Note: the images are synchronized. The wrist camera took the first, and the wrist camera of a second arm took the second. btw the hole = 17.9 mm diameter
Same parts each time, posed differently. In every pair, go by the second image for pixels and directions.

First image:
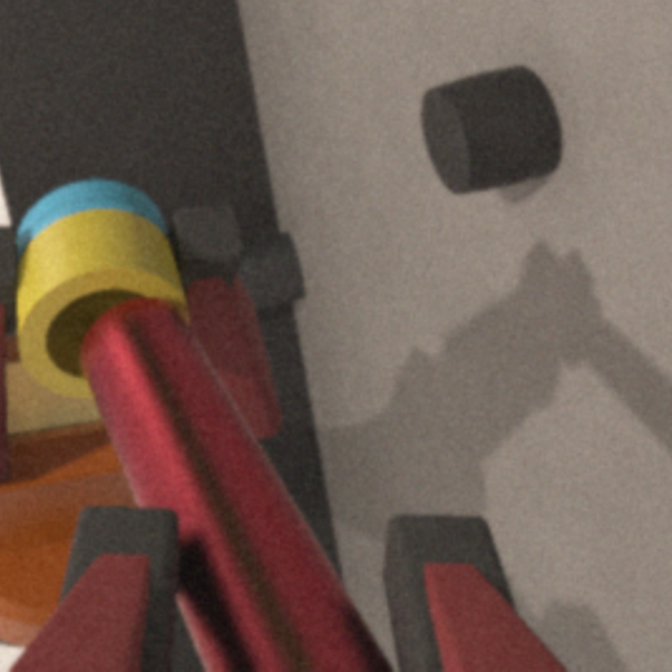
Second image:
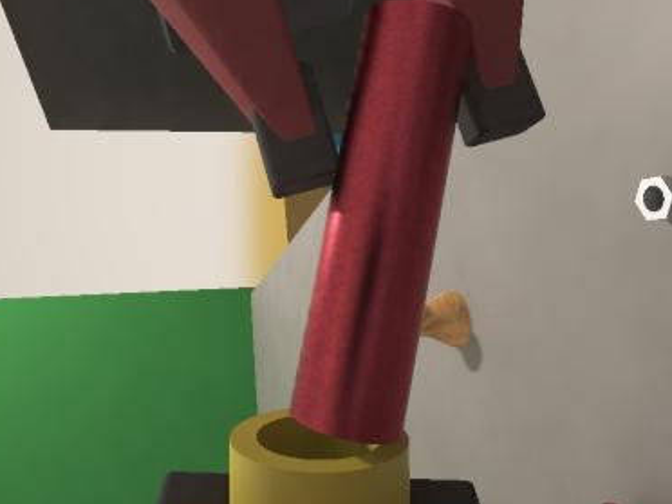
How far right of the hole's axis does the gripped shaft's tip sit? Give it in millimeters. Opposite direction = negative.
3.7
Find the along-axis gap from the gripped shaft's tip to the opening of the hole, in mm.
1.8 mm

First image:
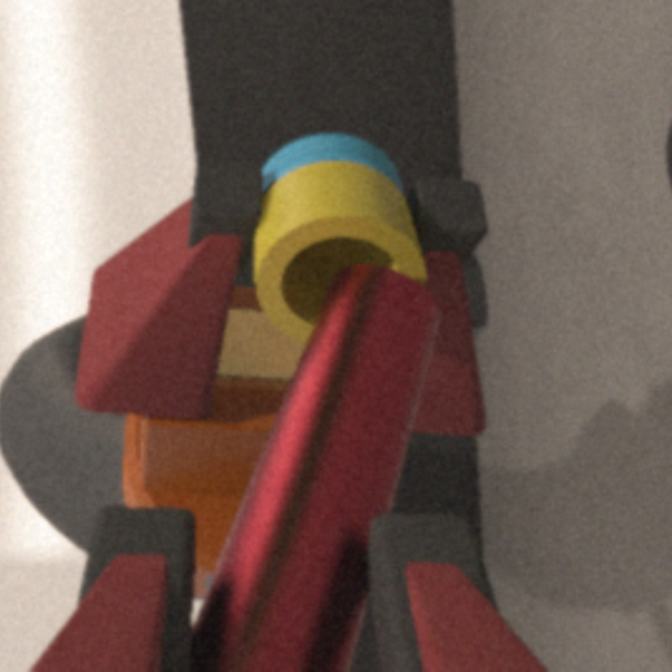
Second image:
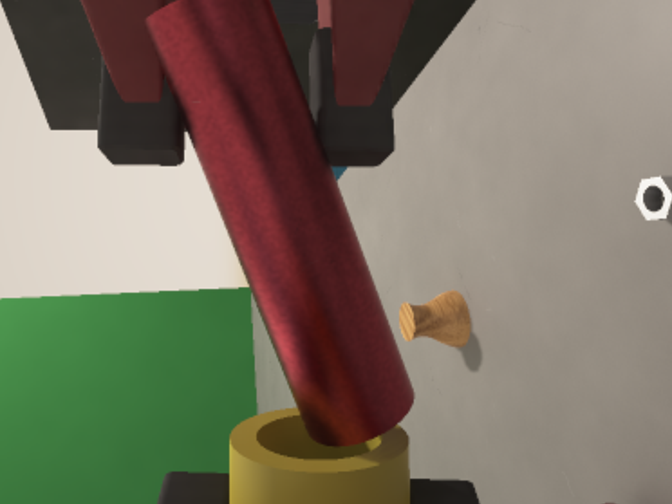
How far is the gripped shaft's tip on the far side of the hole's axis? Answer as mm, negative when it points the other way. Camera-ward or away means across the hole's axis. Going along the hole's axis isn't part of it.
0.6
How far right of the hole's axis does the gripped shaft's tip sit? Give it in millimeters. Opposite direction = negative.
5.8
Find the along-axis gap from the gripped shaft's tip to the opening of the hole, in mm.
3.6 mm

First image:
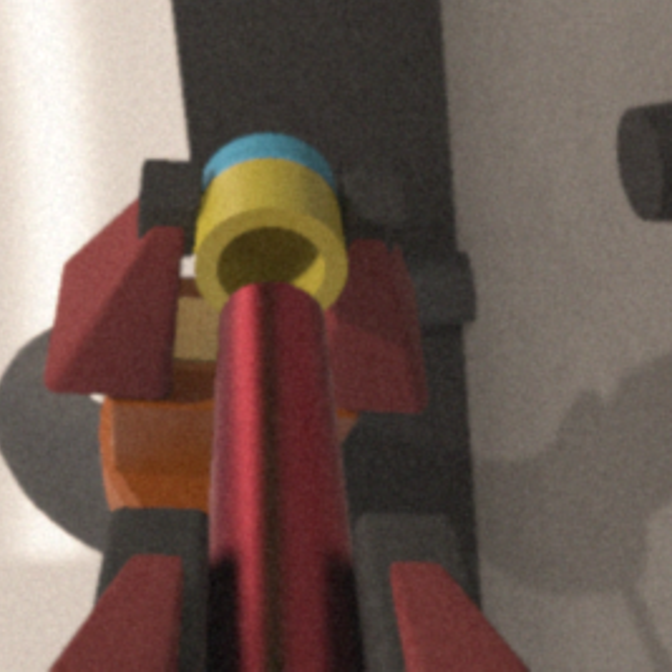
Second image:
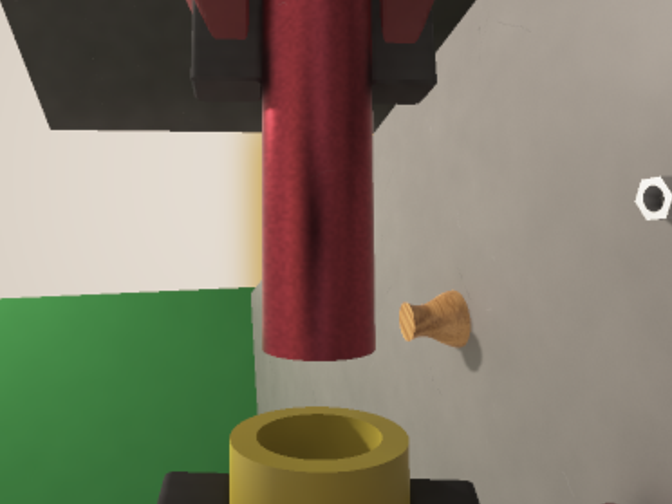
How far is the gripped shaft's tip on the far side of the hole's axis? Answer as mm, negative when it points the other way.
0.0
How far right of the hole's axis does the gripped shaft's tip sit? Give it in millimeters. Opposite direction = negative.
0.0
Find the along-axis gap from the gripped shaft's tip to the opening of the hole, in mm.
12.2 mm
